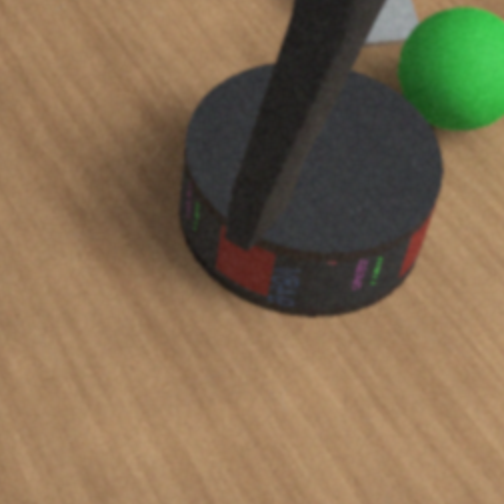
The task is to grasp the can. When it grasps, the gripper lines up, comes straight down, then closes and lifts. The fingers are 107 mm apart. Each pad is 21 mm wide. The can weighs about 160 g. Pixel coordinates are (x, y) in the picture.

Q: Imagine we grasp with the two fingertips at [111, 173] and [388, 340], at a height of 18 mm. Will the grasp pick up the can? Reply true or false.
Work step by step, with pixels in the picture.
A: Way in: clear.
The fingers overlap it by 17 mm from their tips.
They only catch its edge, so the first finger pushes it aside.
Answer: false
